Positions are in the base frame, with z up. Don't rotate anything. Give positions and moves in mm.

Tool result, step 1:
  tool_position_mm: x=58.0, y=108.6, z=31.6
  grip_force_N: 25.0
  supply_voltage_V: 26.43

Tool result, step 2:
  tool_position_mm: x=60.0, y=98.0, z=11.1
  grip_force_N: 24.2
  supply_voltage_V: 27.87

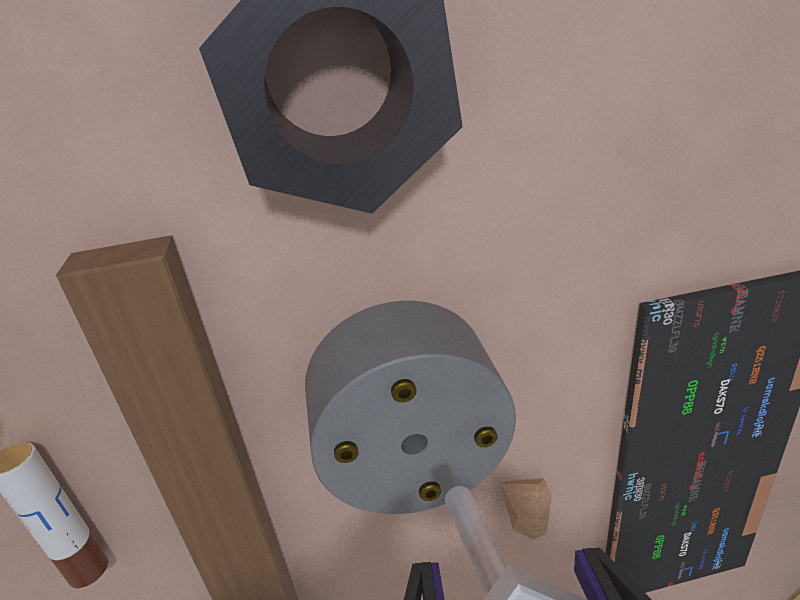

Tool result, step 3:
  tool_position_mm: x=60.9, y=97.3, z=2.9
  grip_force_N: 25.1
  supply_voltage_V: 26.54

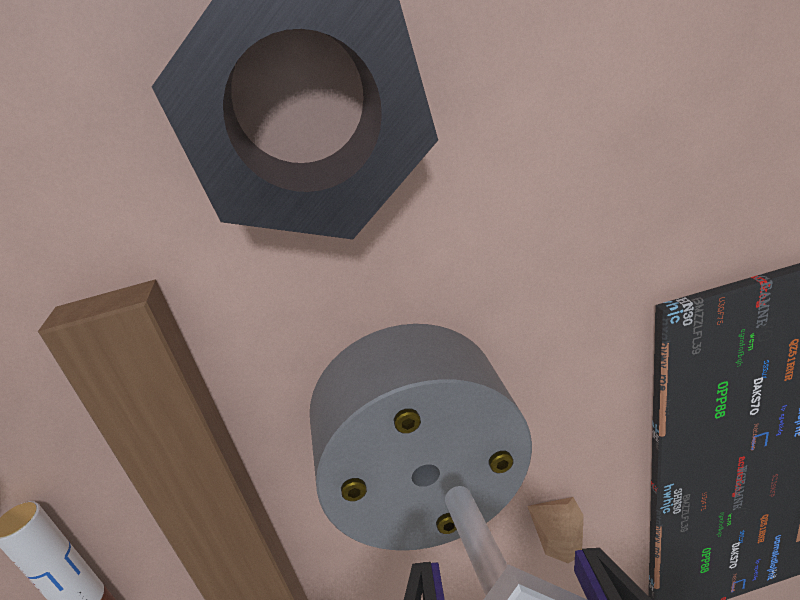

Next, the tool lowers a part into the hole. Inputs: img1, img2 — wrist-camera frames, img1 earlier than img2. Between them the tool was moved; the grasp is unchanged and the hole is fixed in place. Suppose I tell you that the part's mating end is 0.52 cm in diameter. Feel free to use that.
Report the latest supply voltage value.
26.54 V
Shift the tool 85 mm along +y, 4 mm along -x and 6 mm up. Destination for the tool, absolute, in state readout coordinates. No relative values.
x=56.9, y=182.3, z=8.9
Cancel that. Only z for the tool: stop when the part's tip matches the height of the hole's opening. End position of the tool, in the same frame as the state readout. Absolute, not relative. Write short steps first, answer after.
Now at x=60.9, y=97.3, z=2.9
Move by x=0.0, y=0.0, z=-13.0
x: 60.9 + 0.0 = 60.9
y: 97.3 + 0.0 = 97.3
z: 2.9 - 13.0 = -10.1
=> x=60.9, y=97.3, z=-10.1
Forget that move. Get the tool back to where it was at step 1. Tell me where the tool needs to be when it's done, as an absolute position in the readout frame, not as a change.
x=58.0, y=108.6, z=31.6
